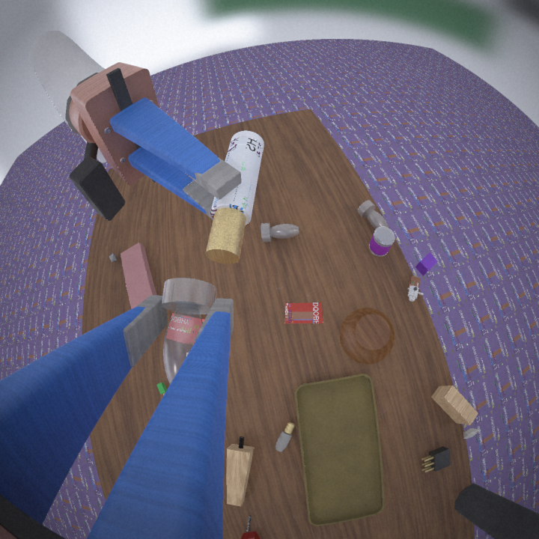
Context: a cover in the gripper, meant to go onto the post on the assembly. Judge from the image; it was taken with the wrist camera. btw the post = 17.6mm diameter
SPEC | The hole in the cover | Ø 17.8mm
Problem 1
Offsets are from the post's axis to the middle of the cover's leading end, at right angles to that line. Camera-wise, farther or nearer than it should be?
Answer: Farther

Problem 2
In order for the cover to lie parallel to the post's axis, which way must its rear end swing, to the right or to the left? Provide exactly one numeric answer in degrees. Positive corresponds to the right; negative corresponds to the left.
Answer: -5

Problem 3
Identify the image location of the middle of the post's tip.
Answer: (222, 257)

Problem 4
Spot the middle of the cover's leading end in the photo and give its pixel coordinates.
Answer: (190, 286)

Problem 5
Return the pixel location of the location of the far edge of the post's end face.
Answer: (220, 263)

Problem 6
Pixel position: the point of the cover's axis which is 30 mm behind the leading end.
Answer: (185, 345)

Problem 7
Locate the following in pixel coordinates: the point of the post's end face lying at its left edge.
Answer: (205, 253)

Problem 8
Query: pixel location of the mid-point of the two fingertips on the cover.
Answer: (190, 312)

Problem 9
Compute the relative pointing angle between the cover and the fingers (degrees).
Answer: 56°

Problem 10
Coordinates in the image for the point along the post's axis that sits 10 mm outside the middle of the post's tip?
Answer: (218, 275)

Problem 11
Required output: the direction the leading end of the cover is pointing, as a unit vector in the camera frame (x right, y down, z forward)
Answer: [0.01, -0.93, 0.37]

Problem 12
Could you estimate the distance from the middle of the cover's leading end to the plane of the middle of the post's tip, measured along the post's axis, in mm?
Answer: 16.0 mm

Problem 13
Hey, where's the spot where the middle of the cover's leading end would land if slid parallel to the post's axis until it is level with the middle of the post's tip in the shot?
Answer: (196, 258)
